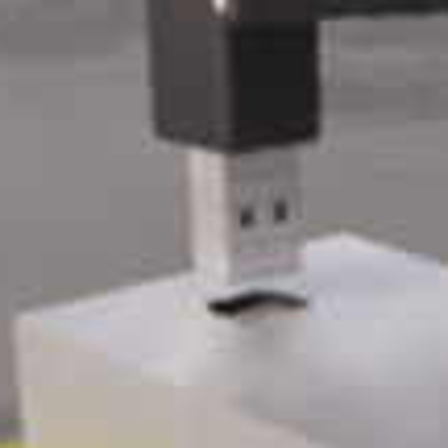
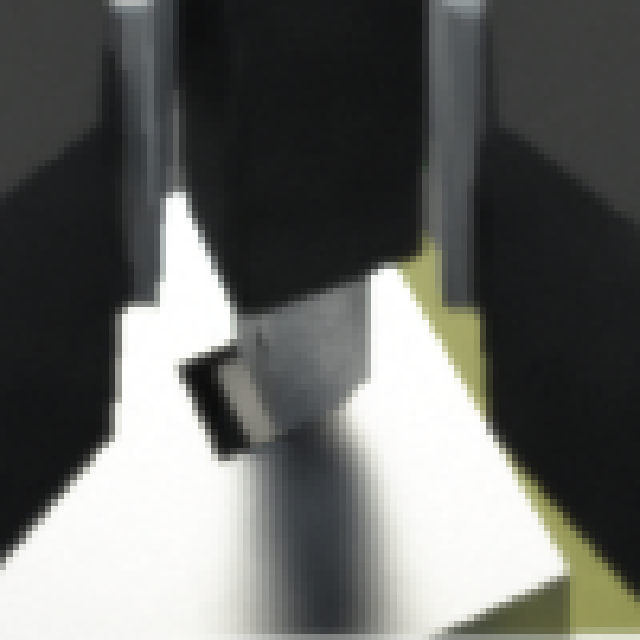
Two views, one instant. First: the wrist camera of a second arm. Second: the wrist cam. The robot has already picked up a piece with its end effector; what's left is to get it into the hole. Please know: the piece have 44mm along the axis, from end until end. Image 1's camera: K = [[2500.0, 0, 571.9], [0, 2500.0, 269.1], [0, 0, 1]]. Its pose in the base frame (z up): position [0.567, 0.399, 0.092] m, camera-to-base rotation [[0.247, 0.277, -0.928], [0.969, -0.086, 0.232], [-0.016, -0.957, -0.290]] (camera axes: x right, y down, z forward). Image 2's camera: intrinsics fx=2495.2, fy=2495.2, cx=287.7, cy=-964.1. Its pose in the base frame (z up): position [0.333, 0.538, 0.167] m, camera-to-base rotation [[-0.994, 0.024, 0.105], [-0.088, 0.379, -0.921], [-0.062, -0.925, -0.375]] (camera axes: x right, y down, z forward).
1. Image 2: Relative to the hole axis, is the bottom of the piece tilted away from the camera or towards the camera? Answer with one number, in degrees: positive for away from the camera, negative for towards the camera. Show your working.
If it were straight, the piece would be seen about 40° from end-on
It's seen about 39° from end-on
Its top leans 40 - 39 = 1° towards the camera, so its bottom points away from the camera
Answer: 1
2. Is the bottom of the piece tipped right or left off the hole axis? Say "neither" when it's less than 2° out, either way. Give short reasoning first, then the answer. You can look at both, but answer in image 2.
Bottom at [304, 365]
20 mm back along its center line: [301, 134]
If it were straight, that would be at [285, 129]
The difference has a component of 15.6 px right
At about 16.25 px/mm, that's 15.6 / 16.25 = 1.0 mm
Its top leans asin(1.0 / 20) = 3° that way, so its bottom points left
Answer: Left
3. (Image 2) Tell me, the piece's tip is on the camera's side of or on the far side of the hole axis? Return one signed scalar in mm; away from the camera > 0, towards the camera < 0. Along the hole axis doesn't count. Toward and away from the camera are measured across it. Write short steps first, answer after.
Image 2: bottom at [304, 365], hole at [248, 391]
Image 1: bottom at [243, 271], hole at [253, 305]
Let g be the gap along the axis, d the offset away from image 2's camera, and s the offset to the right in image 2
s ≈ 3.8 mm
In image 2 it looks 1.1 mm out along the axis: 0.64 g + 0.77 d - 0.01 s = 1.1
In image 1 it looks 3.2 mm out along the axis: 0.95 g - 0.08 d + 0.29 s = 3.2
Solving: g = 2.2 mm, d = -0.3 mm
Answer: -0.3
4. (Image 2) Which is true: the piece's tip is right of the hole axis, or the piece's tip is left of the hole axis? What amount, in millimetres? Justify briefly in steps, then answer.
Bottom at [304, 365], hole at [248, 391]
Gap along the axis ≈ 2.1 mm
Pushed straight in, it lands at [306, 389]
Its miss has a component of 58.0 px right
Scale that way ≈ 15.41 px/mm
Offset = 58.0 / 15.41 = 3.8 mm
Answer: 3.8 mm right
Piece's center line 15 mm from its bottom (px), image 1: [235, 106]
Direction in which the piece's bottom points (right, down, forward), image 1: [0.01, 0.97, 0.24]
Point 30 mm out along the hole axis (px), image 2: [215, 33]
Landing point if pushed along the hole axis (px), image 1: [244, 294]
